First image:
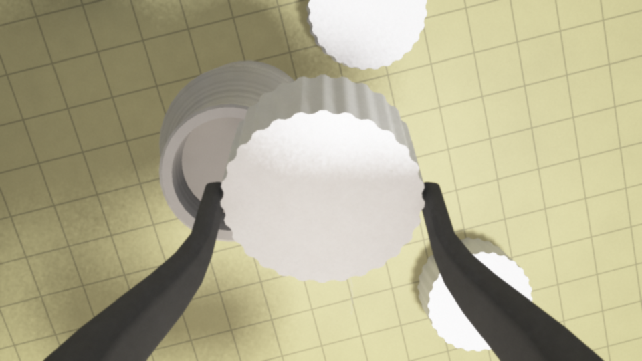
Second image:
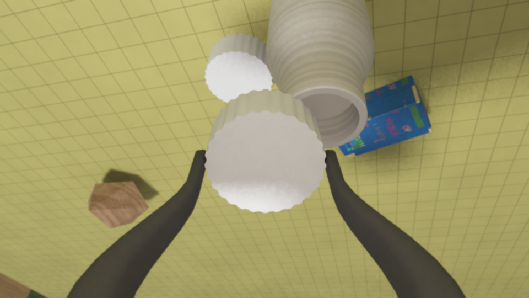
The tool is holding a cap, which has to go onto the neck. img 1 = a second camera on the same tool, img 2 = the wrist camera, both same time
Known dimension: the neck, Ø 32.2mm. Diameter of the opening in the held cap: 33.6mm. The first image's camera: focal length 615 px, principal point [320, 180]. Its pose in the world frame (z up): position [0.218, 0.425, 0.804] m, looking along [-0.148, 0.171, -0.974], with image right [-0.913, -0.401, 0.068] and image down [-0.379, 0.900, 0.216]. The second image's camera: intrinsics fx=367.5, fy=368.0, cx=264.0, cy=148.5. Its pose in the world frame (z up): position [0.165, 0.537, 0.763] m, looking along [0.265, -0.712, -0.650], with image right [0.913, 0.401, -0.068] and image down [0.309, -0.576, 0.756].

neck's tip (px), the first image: [230, 175]
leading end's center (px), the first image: [322, 160]
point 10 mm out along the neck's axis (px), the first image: [226, 184]
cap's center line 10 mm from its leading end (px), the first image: [322, 184]
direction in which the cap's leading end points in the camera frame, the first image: [0.00, -0.51, 0.86]
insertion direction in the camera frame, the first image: [-0.07, -0.22, 0.97]
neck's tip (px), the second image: [322, 121]
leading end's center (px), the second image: [265, 139]
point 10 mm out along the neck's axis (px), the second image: [323, 141]
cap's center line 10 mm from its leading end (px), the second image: [265, 153]
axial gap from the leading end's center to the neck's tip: 7 mm
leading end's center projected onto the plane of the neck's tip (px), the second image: [266, 126]
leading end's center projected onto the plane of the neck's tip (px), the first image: [320, 155]
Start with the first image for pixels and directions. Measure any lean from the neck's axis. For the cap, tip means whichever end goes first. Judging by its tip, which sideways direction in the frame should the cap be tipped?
Left
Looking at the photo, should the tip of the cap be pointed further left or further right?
It should be pointed further left.
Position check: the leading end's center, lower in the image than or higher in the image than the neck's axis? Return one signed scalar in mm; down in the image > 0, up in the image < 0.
-4
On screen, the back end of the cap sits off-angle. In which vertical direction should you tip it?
Up
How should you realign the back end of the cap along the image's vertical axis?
Tilt it up
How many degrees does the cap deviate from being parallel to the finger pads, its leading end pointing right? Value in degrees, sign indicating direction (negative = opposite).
0
